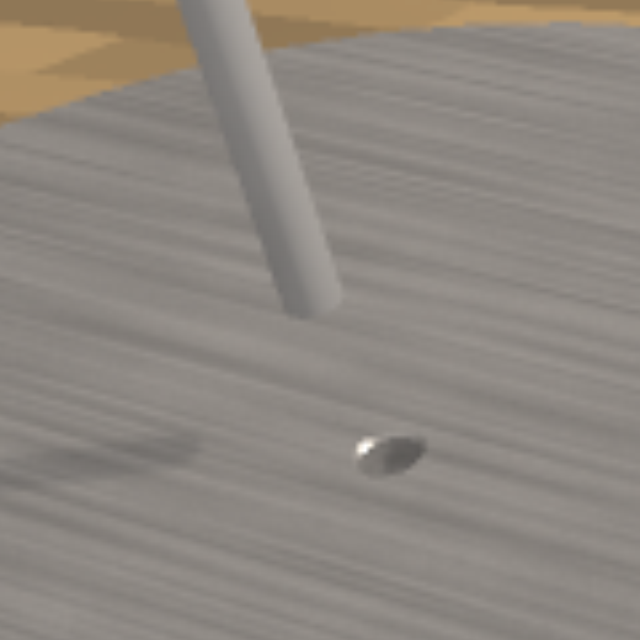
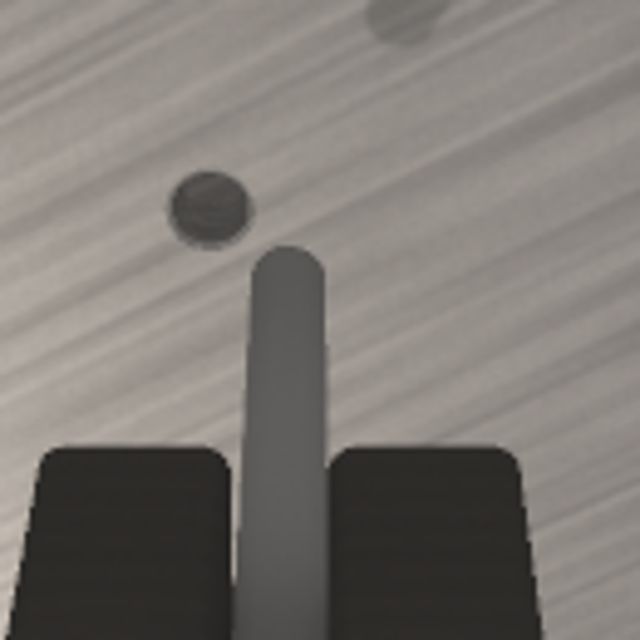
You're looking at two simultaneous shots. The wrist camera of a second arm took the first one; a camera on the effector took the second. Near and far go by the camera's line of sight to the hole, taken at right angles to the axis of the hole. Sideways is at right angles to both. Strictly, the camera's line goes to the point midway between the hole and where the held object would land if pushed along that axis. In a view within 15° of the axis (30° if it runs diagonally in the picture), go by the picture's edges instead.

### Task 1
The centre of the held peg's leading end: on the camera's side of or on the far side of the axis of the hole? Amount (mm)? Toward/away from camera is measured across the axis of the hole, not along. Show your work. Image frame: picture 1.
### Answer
Picture 1: leading end at [313, 301], hole at [389, 453]
Picture 2: leading end at [288, 279], hole at [210, 210]
Let g be the gap along the axis, d the offset away from picture 1's camera, and s the offset to the right in picture 1
s ≈ -1.9 mm
In picture 1 it looks 14.3 mm out along the axis: 0.83 g + 0.55 d = 14.3
In picture 2 it looks 5.7 mm across the axis (right is positive): 1.0 d - 0.09 s = 5.7
Solving: g = 13.6 mm, d = 5.5 mm
Answer: Far side, 5.5 mm
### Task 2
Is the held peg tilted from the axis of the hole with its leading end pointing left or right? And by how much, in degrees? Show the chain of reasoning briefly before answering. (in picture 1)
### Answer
Leading end at [313, 301]
20 mm back along its center line: [245, 100]
If it were straight, that would be at [245, 100]
The difference has a component of 0.0 px right
At about 12.49 px/mm, that's 0.0 / 12.49 = 0.0 mm
Its back end leans asin(0.0 / 20) = 0° that way
Answer: 0 degrees
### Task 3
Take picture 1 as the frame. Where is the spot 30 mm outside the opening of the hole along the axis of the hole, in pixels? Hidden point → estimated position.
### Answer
[291, 161]
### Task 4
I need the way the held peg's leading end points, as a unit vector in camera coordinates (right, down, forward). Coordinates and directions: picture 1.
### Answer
[0.14, 0.78, 0.61]
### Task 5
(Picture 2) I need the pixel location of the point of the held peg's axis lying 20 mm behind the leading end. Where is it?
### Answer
[284, 420]
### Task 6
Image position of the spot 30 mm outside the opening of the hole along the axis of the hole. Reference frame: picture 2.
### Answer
[193, 405]
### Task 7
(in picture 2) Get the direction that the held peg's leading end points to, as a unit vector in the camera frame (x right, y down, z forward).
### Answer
[0.00, -0.44, 0.90]
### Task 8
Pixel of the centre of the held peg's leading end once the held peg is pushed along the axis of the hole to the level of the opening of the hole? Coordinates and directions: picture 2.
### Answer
[290, 200]
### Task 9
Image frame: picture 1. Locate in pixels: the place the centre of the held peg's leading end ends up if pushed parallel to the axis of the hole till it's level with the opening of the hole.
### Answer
[356, 426]
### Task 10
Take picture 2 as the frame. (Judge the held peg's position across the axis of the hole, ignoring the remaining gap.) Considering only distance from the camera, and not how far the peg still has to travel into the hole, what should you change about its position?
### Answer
Move it farther from the camera
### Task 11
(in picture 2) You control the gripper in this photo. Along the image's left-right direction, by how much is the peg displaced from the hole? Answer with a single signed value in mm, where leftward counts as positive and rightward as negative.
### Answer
-5.8 mm
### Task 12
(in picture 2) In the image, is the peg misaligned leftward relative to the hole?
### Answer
No
